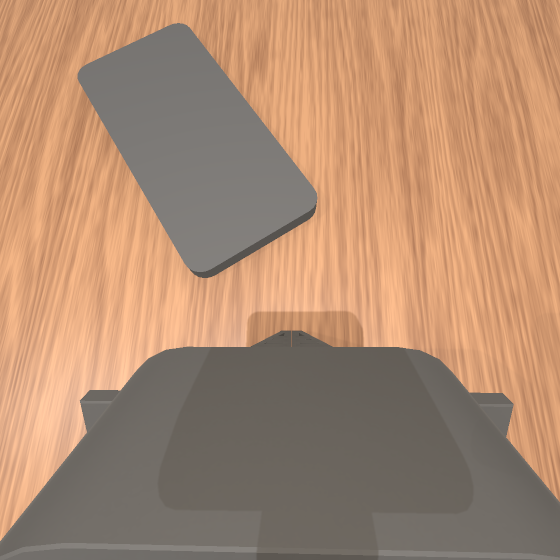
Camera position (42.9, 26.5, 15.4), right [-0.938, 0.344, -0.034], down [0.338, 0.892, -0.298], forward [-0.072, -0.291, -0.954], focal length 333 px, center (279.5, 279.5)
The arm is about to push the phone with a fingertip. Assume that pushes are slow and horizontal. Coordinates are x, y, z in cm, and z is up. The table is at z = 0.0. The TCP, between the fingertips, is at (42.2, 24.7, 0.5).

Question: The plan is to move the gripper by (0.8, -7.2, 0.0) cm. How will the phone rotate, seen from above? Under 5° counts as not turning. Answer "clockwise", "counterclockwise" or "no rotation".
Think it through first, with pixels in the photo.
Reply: The push goes from (291, 337) to (226, 209).
In the photo, it goes mostly up.
The center of mass is at (190, 136).
The push's line passes through the center of mass.
Pushing up, through the center of mass, slides it with almost no turn.
Answer: no rotation

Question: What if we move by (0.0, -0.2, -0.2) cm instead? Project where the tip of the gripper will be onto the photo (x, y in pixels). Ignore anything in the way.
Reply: (290, 334)

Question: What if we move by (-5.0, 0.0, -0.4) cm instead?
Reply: (392, 301)

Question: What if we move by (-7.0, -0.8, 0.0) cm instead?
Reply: (424, 268)

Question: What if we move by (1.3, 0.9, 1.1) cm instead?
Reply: (268, 365)
